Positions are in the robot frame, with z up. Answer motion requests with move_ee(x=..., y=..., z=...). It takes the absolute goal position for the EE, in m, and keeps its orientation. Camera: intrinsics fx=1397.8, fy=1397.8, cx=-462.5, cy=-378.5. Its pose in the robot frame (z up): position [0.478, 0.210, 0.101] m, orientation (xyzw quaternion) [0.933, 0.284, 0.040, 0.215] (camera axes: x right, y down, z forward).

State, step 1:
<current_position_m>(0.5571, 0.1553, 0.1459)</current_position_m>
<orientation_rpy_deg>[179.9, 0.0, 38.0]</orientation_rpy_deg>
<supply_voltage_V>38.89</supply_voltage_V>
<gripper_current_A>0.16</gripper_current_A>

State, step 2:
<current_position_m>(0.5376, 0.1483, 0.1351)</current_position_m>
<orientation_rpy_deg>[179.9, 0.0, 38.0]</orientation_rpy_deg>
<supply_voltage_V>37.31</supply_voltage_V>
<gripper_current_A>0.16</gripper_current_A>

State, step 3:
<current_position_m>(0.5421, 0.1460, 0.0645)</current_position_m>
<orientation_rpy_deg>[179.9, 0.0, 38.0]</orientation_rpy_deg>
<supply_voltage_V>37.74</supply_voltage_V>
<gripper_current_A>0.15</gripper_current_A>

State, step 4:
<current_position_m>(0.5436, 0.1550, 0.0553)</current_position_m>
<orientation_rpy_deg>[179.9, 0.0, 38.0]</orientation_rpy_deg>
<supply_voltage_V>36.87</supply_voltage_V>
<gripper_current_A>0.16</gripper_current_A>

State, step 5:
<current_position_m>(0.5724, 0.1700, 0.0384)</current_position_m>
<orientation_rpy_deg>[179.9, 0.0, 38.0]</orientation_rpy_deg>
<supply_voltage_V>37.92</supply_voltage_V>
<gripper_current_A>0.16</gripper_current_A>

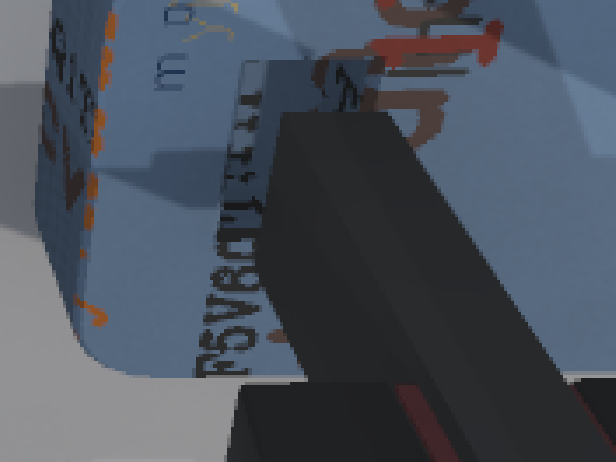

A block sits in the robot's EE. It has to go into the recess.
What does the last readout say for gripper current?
0.16 A
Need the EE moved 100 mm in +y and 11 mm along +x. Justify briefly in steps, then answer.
Now at (0.5724, 0.1700, 0.0384)
Move by (0.0110, 0.1000, 0.0000)
x: 0.5724 + 0.0110 = 0.5834
y: 0.1700 + 0.1000 = 0.2700
z: 0.0384 + 0.0000 = 0.0384
=> move_ee(x=0.5834, y=0.2700, z=0.0384)
